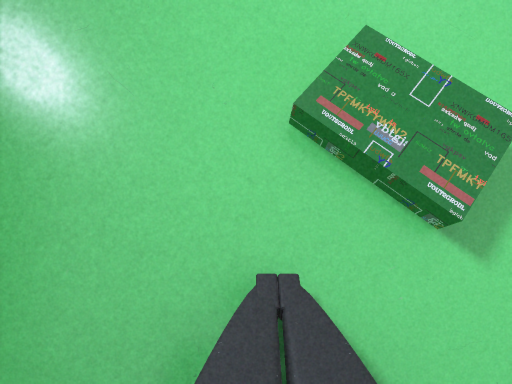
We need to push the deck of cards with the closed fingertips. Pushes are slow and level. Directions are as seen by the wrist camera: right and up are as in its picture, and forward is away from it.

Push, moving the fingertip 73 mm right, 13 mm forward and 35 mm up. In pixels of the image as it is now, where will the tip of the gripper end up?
(439, 192)

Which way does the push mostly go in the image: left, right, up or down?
right

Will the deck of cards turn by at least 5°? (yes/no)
yes

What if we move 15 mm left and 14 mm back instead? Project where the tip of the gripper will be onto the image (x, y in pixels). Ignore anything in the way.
(237, 291)

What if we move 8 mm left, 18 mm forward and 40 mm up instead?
(257, 180)
